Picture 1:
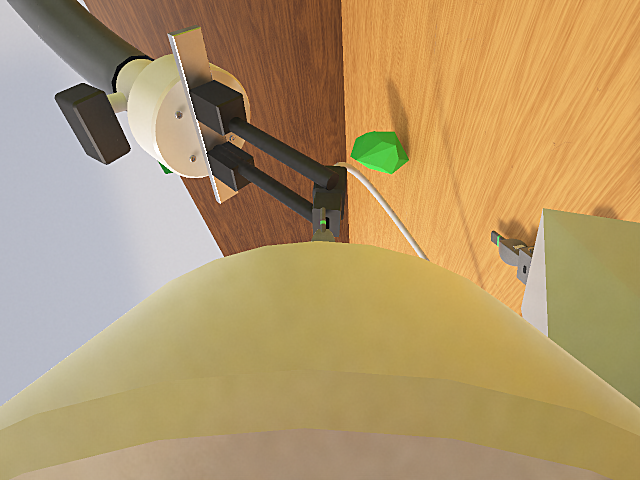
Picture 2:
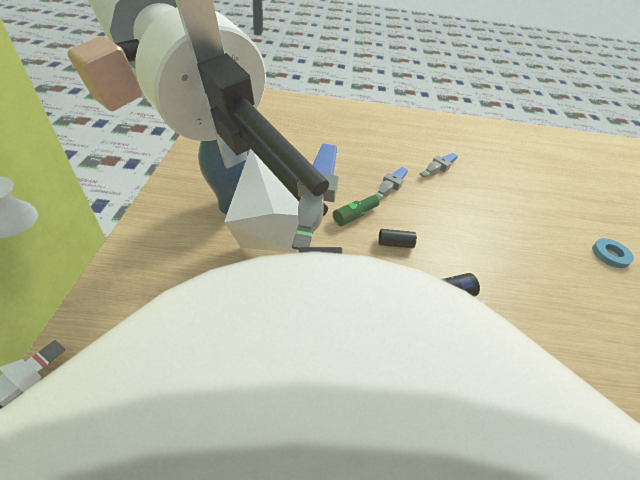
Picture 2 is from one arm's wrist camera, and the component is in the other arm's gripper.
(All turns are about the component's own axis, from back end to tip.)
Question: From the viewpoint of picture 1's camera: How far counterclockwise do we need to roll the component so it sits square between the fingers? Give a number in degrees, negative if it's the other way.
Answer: 0
